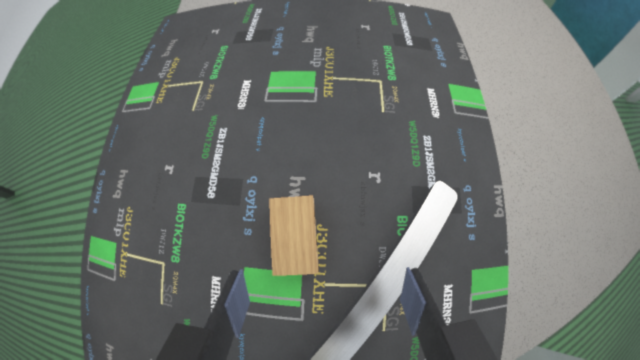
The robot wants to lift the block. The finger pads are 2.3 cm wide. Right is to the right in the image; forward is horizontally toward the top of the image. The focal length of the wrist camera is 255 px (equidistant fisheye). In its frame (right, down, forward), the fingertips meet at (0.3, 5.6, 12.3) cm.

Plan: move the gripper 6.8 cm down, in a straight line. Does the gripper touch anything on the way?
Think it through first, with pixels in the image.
Path of the gripper's tip: (324, 288) to (324, 278)
Height above the table: 6.6 cm to -0.2 cm
After 4.7 cm, a finger hits the wrench at (382, 289).
Answer: Yes

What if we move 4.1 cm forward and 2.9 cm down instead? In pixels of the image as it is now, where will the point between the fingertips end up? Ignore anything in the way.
(324, 219)
